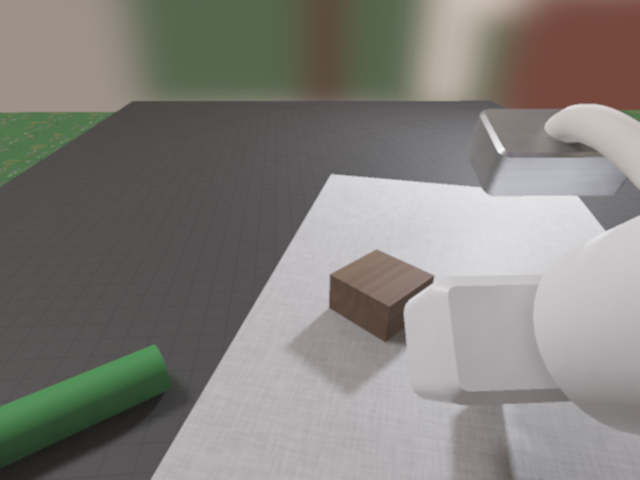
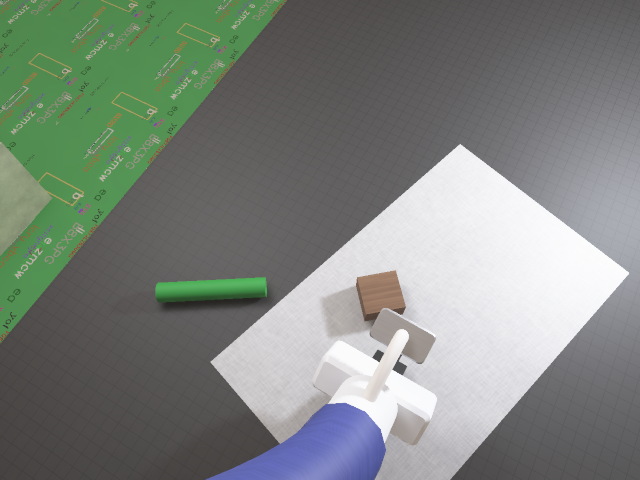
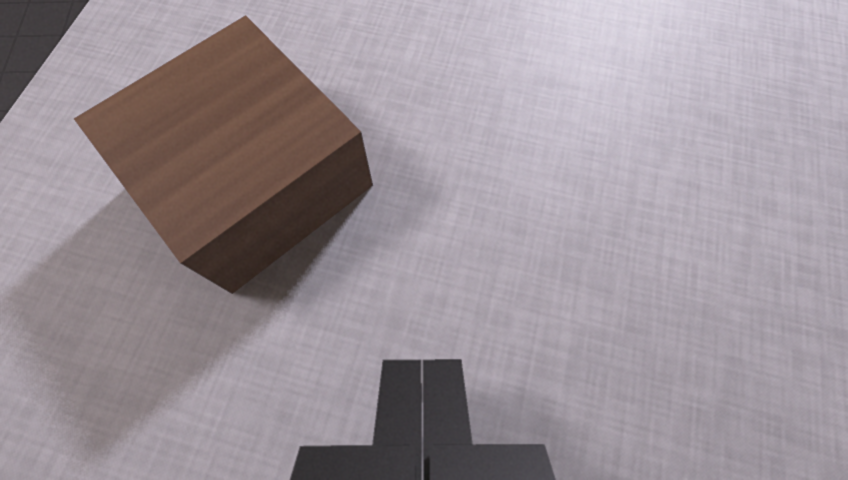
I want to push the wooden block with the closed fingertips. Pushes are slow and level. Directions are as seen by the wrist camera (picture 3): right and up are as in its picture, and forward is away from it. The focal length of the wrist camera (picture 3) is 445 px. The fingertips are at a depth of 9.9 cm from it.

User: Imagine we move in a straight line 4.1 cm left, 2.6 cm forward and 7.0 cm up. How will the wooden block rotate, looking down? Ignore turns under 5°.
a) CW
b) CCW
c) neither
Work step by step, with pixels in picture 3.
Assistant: The push goes from (422, 399) to (276, 117).
In picture 3, it goes mostly up.
The center of mass is at (238, 155). Projected to the push's height, it's at (235, 151).
The push's line passes right of the center of mass.
Pushing up, right of the center of mass, turns it counterclockwise.
Answer: b
